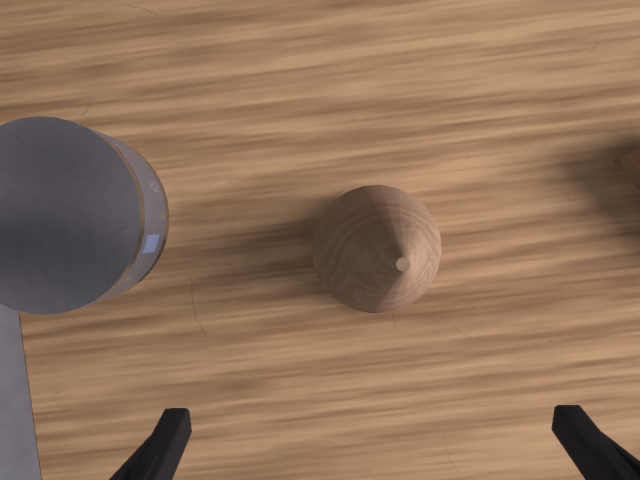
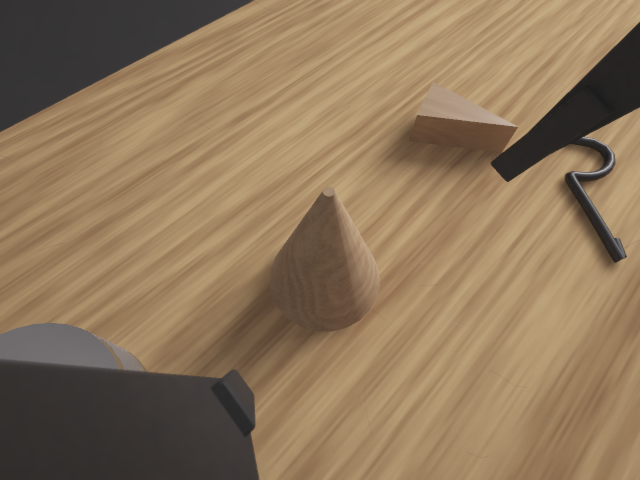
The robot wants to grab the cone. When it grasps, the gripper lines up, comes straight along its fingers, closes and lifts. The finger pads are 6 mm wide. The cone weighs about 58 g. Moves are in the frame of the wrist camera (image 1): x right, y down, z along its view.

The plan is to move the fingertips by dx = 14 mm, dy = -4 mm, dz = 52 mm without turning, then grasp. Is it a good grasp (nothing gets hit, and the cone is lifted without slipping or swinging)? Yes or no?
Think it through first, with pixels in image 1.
Open fingertips: [265, 357] and [521, 354]
Their height above the table: 52 mm
Way in: clear.
Between the pads: nothing. They close 26 mm to the side of it.
Answer: No
